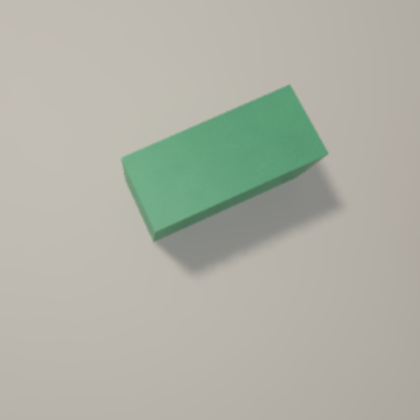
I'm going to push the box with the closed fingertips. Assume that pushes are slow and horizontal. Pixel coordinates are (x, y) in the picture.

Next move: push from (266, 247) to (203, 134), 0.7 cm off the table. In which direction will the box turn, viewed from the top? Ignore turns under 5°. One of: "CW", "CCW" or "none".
CCW
